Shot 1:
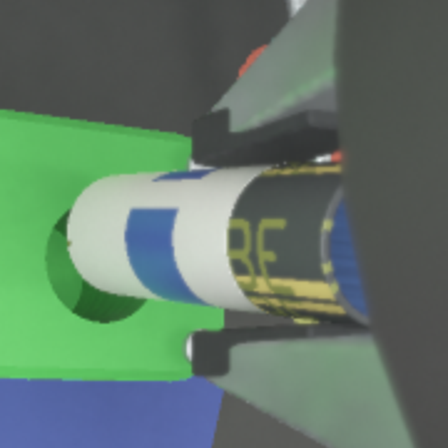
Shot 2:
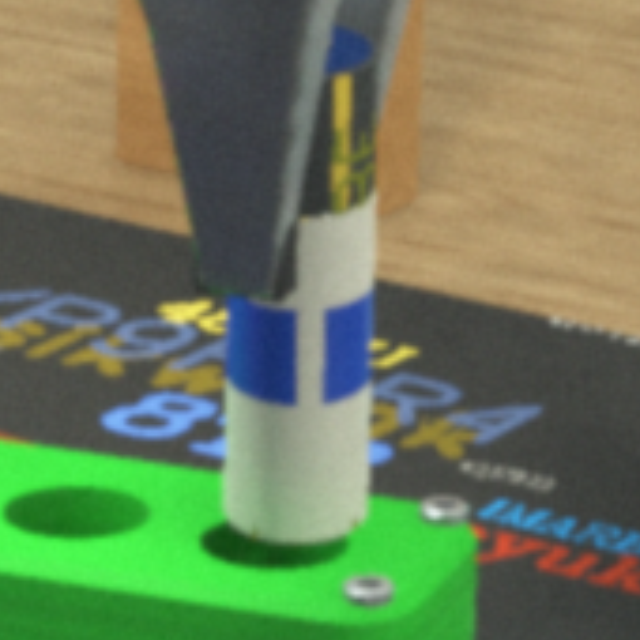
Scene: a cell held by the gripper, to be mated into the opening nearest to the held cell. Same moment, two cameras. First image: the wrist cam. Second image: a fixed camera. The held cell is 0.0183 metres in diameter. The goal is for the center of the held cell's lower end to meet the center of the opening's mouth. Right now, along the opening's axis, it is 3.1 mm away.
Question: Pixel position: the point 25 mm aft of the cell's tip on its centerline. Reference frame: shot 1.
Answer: (202, 237)
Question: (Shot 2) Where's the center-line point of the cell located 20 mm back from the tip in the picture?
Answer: (298, 372)
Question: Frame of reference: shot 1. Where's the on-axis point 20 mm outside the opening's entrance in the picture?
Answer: (160, 249)
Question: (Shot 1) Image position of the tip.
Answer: (120, 234)
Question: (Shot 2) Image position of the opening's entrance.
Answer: (274, 542)
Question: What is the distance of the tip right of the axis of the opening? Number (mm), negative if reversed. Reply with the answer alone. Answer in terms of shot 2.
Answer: 3
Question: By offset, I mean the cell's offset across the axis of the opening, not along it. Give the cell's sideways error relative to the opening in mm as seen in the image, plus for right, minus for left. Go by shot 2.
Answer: +3 mm
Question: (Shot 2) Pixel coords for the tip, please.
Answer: (295, 511)
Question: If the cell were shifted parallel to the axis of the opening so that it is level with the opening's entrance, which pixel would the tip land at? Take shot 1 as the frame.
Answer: (112, 237)
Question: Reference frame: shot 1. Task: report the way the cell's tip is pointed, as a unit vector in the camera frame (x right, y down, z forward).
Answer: [-0.50, -0.12, 0.86]
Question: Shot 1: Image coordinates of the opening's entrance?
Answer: (103, 261)
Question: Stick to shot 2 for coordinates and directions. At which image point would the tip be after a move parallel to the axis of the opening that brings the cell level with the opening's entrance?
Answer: (295, 533)
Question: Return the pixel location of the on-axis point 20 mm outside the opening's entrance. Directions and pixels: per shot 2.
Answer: (278, 396)
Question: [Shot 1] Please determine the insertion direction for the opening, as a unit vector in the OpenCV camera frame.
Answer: [-0.47, 0.00, 0.88]
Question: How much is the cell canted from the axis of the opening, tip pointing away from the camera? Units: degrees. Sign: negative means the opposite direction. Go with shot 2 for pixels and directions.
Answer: 7
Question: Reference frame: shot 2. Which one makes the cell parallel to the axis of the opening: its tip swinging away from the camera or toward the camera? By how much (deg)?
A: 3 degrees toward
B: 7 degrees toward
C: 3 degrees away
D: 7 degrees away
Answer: B
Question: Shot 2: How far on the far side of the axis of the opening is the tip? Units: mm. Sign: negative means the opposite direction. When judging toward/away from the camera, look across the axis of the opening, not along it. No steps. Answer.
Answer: 3
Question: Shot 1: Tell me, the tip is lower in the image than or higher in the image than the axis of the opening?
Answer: higher
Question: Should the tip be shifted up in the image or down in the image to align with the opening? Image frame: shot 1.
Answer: down
